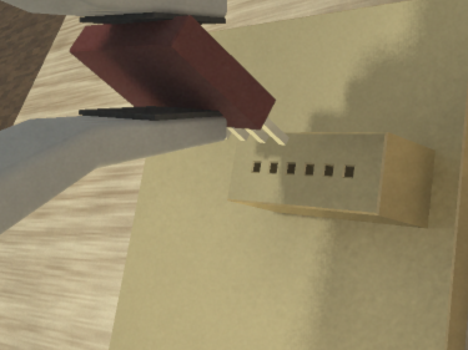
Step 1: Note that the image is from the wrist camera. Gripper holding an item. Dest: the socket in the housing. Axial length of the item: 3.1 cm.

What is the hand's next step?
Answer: Tilt the item's tail end 20° down in the image and 4° closer to the camera, pivoting on its leading end. Roll it 4° counterclockwise, as seen from its tail end. Move the item 2.5 mm down in the image and 2.5 mm farther from the camera. Then slide it straight in.
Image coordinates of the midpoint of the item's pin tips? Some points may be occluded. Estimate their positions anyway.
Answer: (236, 136)
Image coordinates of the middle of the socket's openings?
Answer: (299, 168)
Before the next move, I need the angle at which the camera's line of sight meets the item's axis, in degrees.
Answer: 55
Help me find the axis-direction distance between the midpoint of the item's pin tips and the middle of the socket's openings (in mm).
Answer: 21.8
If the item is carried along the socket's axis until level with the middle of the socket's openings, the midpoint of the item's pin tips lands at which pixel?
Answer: (311, 160)
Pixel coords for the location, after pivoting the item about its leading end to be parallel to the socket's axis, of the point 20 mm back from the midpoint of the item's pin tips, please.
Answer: (153, 110)
